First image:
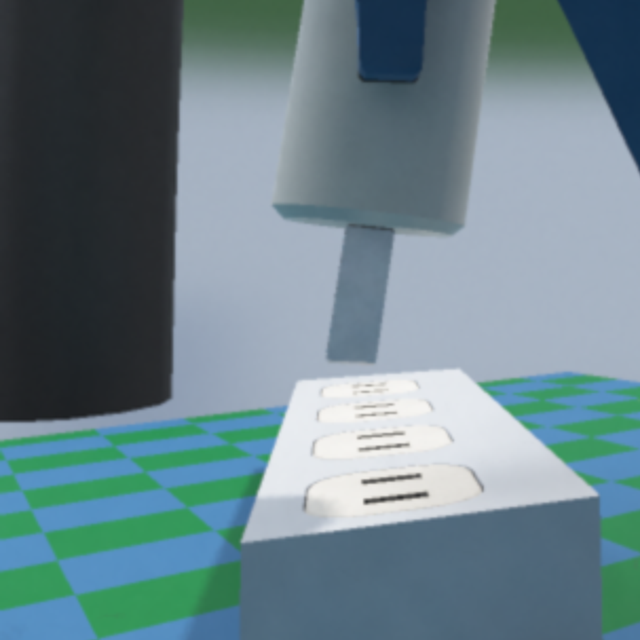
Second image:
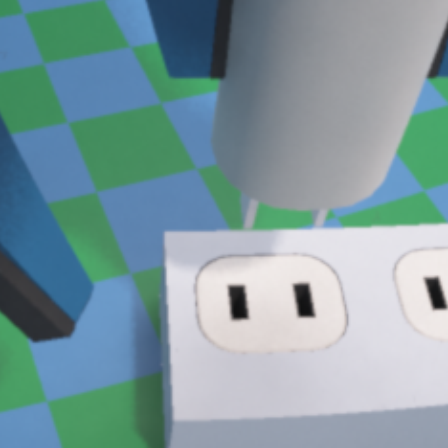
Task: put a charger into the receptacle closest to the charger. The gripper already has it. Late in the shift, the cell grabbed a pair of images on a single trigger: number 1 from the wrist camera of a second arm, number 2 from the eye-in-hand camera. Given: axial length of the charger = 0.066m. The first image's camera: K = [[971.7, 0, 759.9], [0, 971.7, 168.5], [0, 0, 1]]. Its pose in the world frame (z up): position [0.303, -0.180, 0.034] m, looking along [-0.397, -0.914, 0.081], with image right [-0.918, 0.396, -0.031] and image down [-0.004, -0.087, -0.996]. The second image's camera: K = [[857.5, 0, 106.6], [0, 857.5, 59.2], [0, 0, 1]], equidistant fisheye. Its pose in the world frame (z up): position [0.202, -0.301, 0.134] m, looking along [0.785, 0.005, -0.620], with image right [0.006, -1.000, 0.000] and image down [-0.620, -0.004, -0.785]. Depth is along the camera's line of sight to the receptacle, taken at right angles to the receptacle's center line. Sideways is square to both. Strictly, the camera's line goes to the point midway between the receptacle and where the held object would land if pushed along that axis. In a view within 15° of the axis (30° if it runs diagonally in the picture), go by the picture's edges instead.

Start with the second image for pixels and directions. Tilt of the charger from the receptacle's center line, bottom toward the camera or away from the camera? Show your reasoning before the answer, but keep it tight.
If it were straight, the charger would be seen about 43° from end-on
It's seen about 35° from end-on
Its rear end leans 43 - 35 = 8° toward the camera, so its bottom points away from the camera
=> away

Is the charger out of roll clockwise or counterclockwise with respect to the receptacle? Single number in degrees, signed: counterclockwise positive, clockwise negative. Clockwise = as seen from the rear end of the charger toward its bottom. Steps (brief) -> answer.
Across its bottom, its midline runs from (241, 214) to (319, 213)
Matched to the receptacle, that would run from (241, 214) to (319, 213)
So it's rolled about 0°
=> 0

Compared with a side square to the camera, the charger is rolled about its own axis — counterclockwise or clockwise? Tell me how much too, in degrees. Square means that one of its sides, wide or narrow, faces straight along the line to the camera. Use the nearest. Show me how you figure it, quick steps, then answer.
Across its bottom, its midline runs from (241, 214) to (319, 213)
Square to the camera, that would run from (242, 203) to (318, 225)
So it's rolled about 21° counterclockwise
=> counterclockwise, 21 deg

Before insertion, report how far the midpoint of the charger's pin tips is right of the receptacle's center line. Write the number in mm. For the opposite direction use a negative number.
-1.9

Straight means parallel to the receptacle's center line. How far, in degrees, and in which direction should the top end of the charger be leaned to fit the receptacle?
3° to the left

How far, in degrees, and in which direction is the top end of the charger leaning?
3° to the right

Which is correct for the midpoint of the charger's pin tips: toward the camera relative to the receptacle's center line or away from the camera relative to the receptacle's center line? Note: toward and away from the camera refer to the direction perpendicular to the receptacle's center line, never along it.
away

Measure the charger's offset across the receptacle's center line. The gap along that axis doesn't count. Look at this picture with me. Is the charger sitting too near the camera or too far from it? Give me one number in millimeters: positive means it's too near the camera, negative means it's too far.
-5.6 mm
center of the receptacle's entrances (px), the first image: (394, 487)
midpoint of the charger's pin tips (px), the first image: (349, 360)
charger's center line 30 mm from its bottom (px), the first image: (380, 152)
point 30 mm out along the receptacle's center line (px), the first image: (394, 276)
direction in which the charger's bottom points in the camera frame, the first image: [-0.09, 0.99, -0.14]
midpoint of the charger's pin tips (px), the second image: (280, 214)
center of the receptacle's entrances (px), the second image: (271, 301)
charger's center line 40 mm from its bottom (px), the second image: (324, 57)
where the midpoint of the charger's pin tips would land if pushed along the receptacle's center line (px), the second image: (266, 276)
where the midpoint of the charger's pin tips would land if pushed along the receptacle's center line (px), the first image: (349, 493)
